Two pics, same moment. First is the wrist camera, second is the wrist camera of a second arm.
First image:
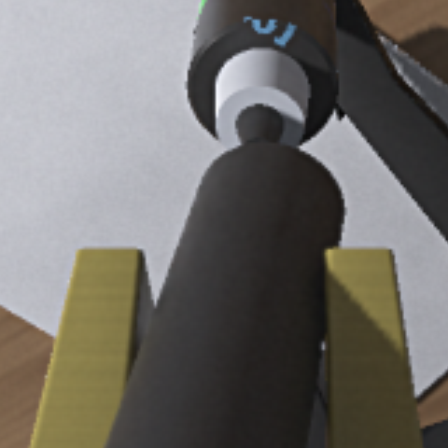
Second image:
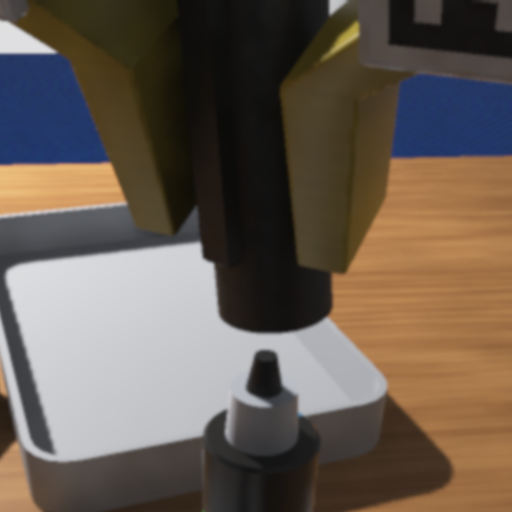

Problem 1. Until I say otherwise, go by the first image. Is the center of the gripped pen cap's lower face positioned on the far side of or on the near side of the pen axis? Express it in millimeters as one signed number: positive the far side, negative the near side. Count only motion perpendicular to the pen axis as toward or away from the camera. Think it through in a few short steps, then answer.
The first image: leading end at (271, 205), pen at (258, 150)
The second image: leading end at (275, 309), pen at (266, 355)
Let g be the gap along the axis, d the offset away from the first image's camera, and s the offset to the right in the first image
s ≈ 1.7 mm
In the first image it looks 5.5 mm out along the axis: 0.51 g + 0.86 d - 0.01 s = 5.5
In the second image it looks 6.2 mm out along the axis: 0.86 g - 0.46 d - 0.24 s = 6.2
Solving: g = 8.4 mm, d = 1.4 mm
Answer: 1.4
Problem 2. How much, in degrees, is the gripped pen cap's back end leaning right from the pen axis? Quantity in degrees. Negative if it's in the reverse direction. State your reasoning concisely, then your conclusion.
Leading end at (271, 205)
30 mm back along its center line: (219, 401)
If it were straight, that would be at (261, 404)
The difference has a component of 41.4 px left
At about 12.16 px/mm, that's 41.4 / 12.16 = 3.4 mm
Its back end leans asin(3.4 / 30) = 7° that way, so its leading end points right
Answer: -7
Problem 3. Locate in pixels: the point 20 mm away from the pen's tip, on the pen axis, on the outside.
(250, 258)
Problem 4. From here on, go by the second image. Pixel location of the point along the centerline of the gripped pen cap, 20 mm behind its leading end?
(267, 158)
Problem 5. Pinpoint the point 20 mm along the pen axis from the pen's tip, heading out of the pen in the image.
(273, 221)
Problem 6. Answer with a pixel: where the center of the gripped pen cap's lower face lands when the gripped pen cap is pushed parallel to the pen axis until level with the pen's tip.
(271, 363)
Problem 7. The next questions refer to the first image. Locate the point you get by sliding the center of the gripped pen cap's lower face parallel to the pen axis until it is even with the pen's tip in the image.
(273, 162)
